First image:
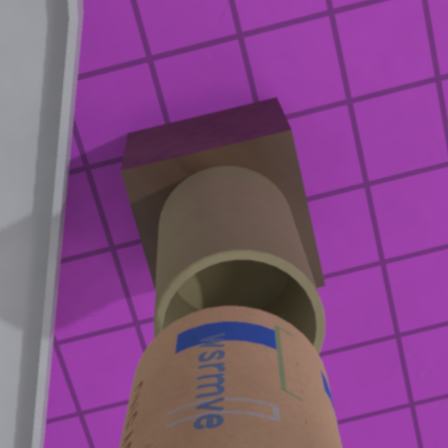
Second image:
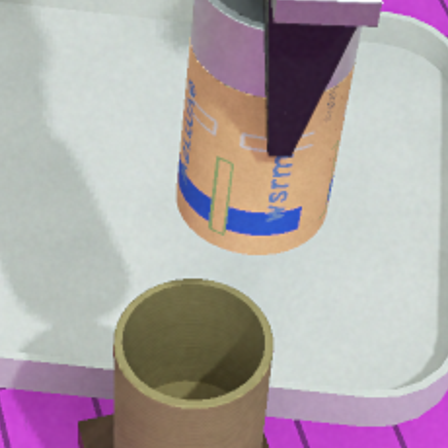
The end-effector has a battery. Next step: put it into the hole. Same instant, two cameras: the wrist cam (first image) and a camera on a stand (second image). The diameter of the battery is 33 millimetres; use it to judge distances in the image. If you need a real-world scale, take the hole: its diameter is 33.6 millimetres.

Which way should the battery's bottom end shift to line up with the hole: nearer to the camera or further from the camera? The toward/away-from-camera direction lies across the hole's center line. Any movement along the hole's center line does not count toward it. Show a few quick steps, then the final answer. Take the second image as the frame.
The second image: leading end at (251, 200), hole at (193, 340)
The first image: leading end at (230, 395), hole at (239, 330)
Let g be the gap along the axis, d the offset away from the second image's camera, and s the offset to the right in the second image
s ≈ 10.7 mm
In the second image it looks 30.8 mm out along the axis: 0.59 g + 0.81 d - 0.02 s = 30.8
In the first image it looks -3.1 mm across the axis (right is positive): -0.97 d + 0.22 s = -3.1
Solving: g = 44.8 mm, d = 5.6 mm
Answer: Nearer
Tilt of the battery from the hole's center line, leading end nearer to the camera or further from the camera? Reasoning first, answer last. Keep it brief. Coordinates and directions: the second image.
If it were straight, the battery would be seen about 41° from end-on
It's seen about 45° from end-on
Its tail end leans 45 - 41 = 4° further from the camera, so its leading end points nearer to the camera
Answer: Nearer
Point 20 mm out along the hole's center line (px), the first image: (246, 377)
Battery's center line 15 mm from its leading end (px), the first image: (230, 444)
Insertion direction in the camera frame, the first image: [-0.05, -0.34, 0.94]
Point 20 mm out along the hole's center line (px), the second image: (196, 287)
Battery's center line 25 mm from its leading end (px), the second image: (263, 115)
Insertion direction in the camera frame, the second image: [-0.08, 0.67, 0.74]
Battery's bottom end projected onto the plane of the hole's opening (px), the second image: (240, 324)
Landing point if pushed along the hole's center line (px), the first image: (219, 284)
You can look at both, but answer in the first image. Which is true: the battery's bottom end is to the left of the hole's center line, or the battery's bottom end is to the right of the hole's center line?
Left
